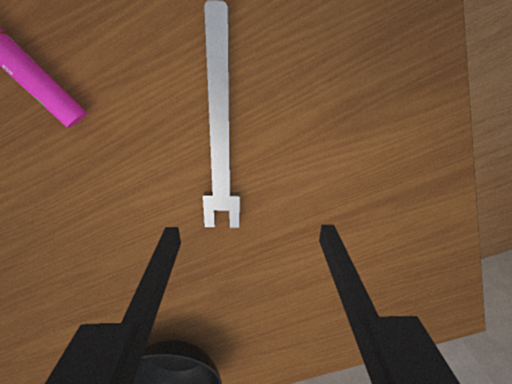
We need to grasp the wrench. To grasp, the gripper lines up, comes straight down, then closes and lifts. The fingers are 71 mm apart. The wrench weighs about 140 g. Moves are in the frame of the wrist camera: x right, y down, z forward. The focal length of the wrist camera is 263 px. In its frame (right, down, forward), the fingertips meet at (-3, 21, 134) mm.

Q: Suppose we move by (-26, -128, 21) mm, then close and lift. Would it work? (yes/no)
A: yes

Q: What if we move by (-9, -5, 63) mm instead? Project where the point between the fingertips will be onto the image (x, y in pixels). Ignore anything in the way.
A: (239, 213)

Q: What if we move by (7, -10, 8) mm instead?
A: (264, 211)

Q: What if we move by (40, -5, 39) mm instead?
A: (312, 215)

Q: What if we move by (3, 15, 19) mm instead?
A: (256, 253)
